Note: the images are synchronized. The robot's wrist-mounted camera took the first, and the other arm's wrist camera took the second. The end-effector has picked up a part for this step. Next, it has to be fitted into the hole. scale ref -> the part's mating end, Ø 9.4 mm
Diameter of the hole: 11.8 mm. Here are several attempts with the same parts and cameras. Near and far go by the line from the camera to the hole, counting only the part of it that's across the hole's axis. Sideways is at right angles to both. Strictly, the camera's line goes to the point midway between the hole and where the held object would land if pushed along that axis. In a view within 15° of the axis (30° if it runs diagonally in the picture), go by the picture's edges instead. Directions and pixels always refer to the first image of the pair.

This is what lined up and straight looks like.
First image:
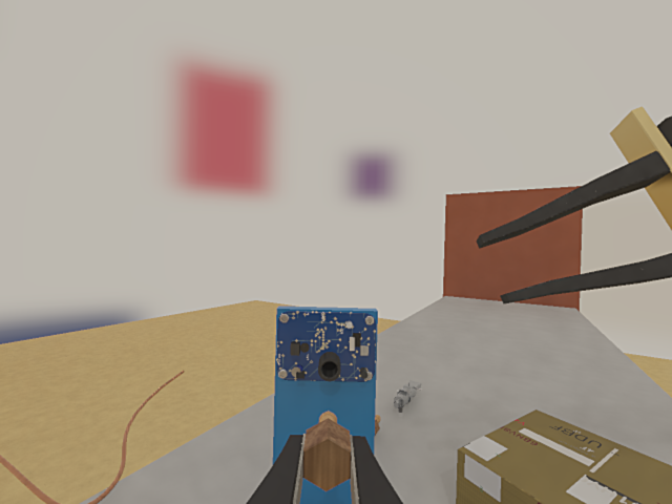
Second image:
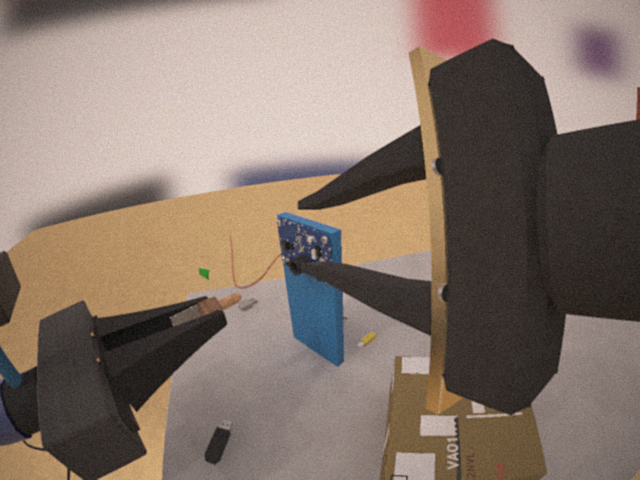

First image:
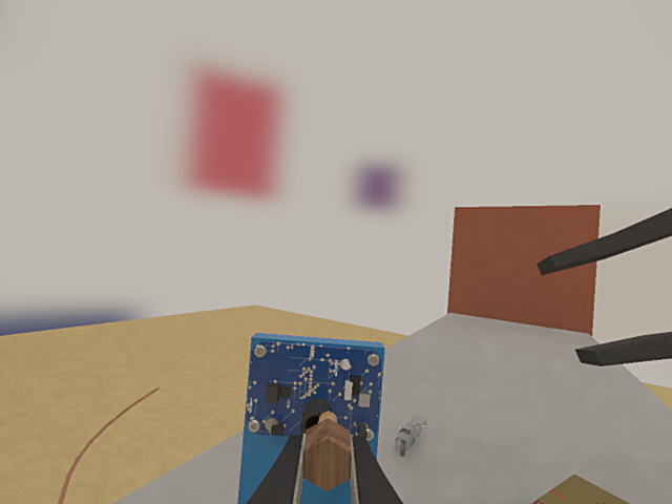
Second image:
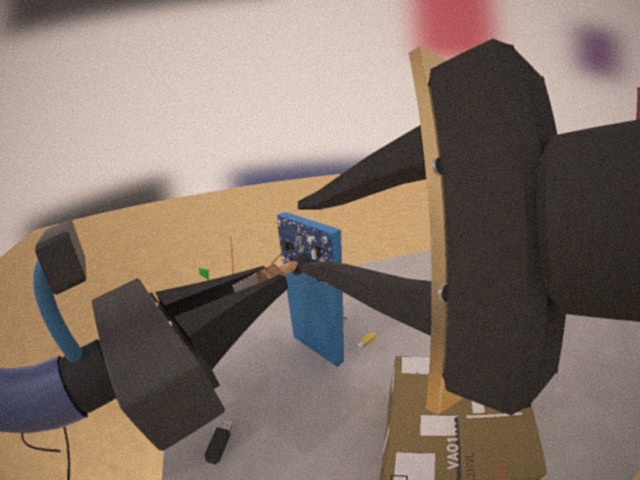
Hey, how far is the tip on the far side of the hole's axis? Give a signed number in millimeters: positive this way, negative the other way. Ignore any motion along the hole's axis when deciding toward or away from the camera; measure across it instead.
-8

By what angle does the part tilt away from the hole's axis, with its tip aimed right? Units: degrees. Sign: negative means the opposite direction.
-0.6

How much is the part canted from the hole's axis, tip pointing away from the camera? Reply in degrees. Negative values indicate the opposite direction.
-1.4
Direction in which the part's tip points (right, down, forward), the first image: [-0.01, -0.01, 1.00]

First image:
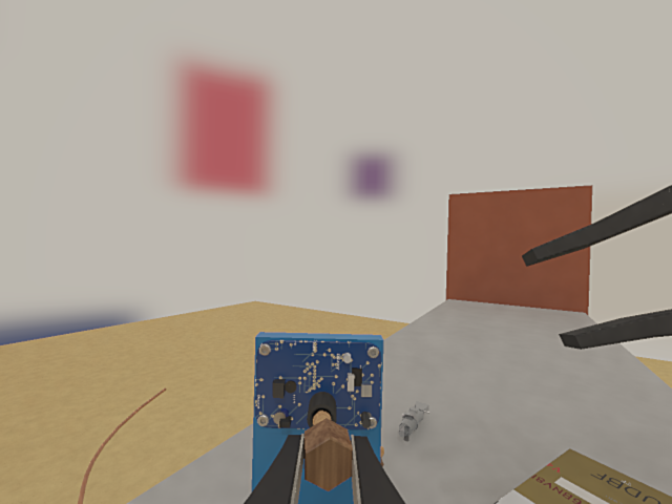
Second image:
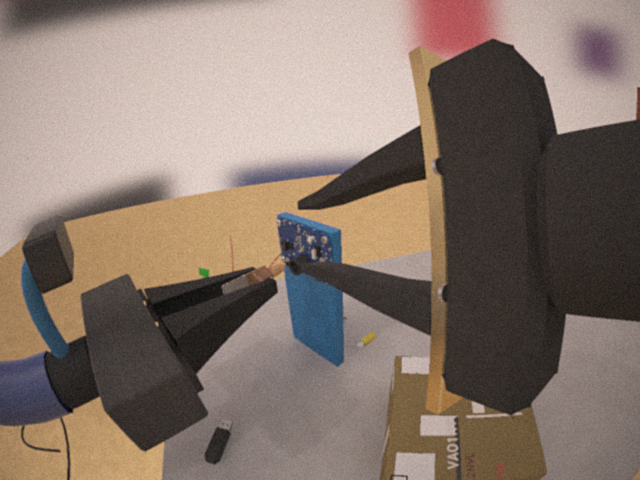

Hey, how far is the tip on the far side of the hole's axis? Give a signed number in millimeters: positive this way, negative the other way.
-8

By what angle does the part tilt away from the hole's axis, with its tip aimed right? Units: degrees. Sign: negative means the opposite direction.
-7.1

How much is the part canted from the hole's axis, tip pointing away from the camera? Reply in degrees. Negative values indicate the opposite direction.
-0.1
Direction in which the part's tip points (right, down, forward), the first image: [-0.13, -0.02, 0.99]

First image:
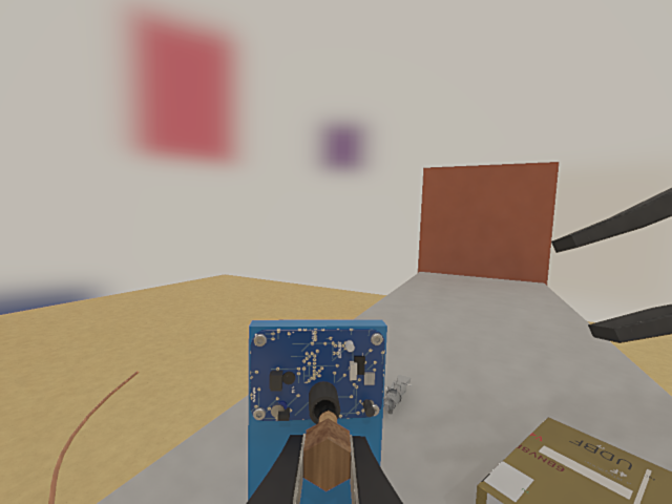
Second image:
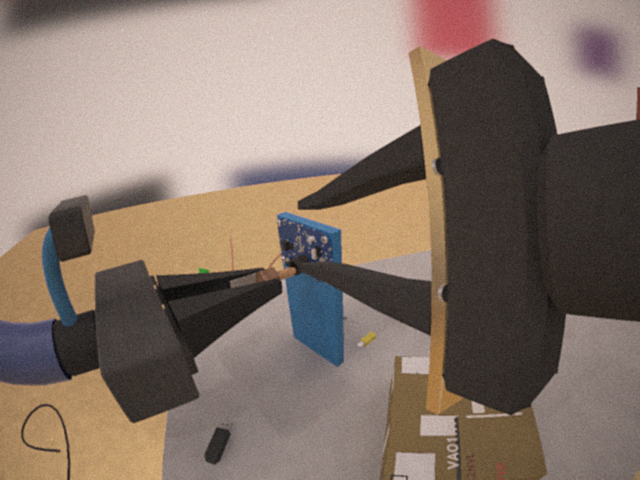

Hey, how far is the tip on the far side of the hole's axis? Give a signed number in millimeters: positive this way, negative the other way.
2

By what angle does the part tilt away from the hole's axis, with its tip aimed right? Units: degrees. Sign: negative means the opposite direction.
4.7

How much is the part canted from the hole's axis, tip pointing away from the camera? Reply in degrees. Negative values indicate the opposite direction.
5.7
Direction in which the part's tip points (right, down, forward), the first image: [-0.01, -0.01, 1.00]

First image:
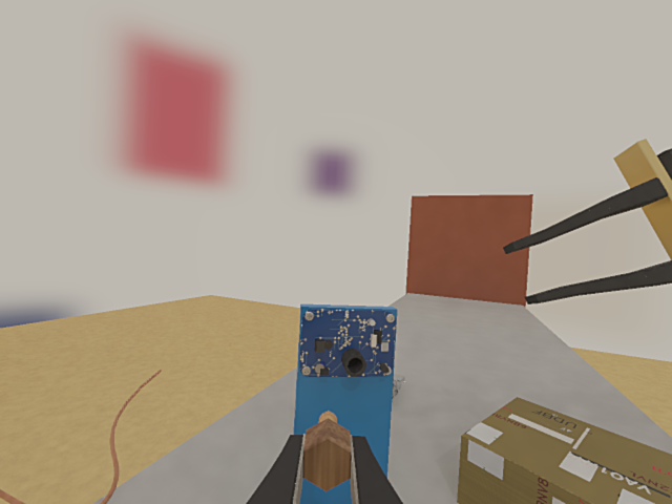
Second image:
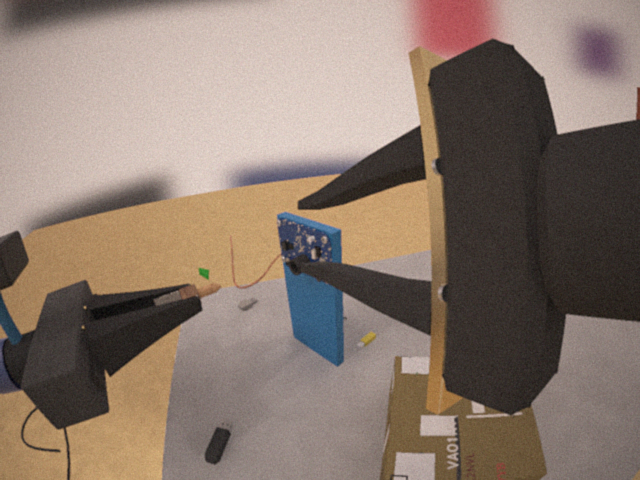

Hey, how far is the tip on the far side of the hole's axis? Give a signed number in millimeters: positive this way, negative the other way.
-12

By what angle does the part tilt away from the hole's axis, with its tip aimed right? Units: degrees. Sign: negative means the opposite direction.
6.9

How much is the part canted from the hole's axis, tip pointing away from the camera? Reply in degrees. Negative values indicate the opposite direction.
3.6
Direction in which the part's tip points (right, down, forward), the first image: [-0.01, -0.01, 1.00]
